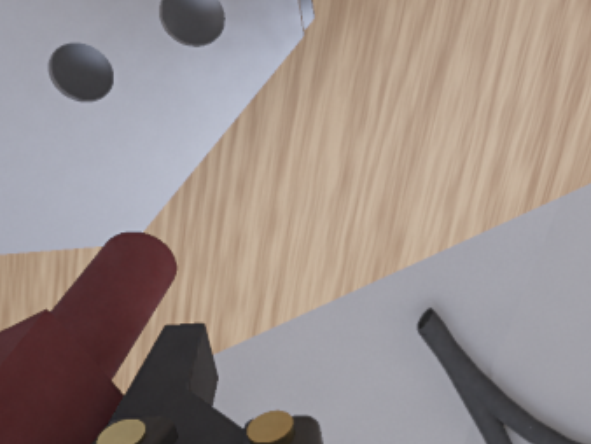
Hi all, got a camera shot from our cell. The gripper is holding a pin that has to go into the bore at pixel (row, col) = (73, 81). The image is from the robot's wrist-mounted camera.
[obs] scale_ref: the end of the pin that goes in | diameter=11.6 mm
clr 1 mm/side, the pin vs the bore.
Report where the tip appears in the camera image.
(139, 263)
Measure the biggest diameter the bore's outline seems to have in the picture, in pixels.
69
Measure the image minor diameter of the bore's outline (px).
56
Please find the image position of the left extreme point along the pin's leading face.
(101, 264)
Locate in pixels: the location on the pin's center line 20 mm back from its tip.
(81, 345)
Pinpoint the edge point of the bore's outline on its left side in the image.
(48, 73)
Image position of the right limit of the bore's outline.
(113, 72)
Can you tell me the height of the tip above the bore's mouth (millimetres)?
61.8
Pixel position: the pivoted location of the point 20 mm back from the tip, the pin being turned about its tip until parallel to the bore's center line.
(86, 344)
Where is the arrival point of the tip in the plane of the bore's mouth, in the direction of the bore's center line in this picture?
(236, 114)
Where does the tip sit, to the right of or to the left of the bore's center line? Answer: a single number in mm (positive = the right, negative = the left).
31.8
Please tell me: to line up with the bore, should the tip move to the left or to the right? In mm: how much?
31.8 mm left
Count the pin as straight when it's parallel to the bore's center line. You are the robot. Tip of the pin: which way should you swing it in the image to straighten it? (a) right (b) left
b
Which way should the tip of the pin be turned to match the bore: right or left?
Left
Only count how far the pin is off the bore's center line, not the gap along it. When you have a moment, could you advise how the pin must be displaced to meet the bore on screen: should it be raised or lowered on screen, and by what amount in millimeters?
Raised, 10.4 mm
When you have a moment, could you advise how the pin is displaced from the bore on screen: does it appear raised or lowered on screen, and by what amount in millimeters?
Lowered, 10.4 mm
